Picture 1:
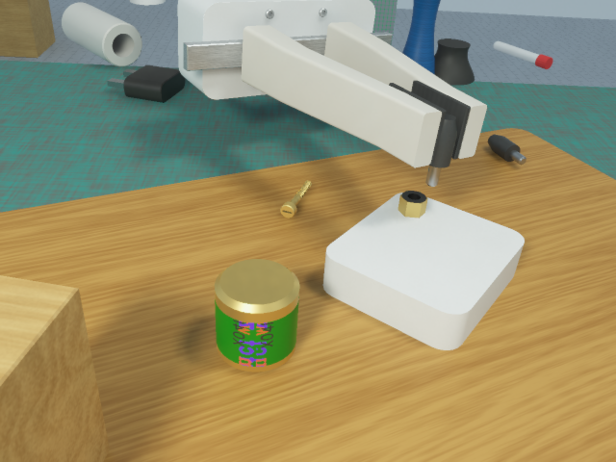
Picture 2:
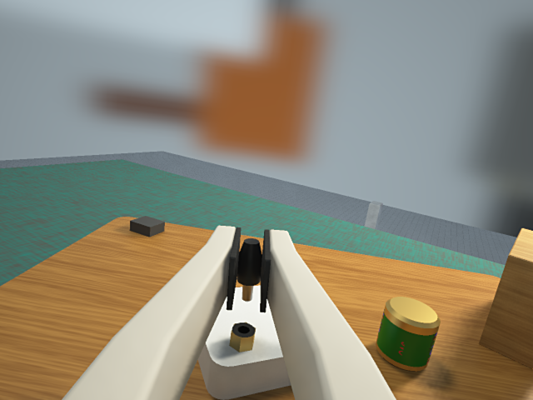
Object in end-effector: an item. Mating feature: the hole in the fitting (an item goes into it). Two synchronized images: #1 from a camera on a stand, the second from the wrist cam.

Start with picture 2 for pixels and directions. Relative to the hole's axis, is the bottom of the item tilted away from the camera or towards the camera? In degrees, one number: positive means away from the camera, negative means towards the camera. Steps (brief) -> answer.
If it were straight, the item would be seen about 59° from end-on
It's seen about 59° from end-on
Its rear end leans 59 - 59 = 0°
Answer: 0
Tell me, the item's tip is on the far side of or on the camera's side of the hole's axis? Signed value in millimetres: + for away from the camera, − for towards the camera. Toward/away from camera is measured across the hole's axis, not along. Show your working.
Picture 2: bottom at (246, 299), hole at (243, 329)
Picture 1: bottom at (431, 184), hole at (414, 196)
Let g be the gap along the axis, d the offset away from picture 2's camera, and s the offset to the right in picture 2
s ≈ -0.4 mm
In picture 2 it looks 14.1 mm out along the axis: 0.81 g + 0.59 d = 14.1
In picture 1 it looks 6.5 mm out along the axis: 0.88 g - 0.35 d - 0.33 s = 6.5
Solving: g = 10.8 mm, d = 9.0 mm
Answer: +9.0
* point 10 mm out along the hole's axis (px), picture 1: (417, 177)
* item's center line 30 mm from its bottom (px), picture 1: (446, 120)
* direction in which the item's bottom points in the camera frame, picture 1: [-0.10, 0.85, 0.52]
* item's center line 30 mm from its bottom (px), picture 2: (251, 244)
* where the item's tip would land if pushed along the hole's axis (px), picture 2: (244, 318)
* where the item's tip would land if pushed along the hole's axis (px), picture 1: (427, 205)
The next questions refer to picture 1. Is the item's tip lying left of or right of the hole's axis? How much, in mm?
right, 6.6 mm
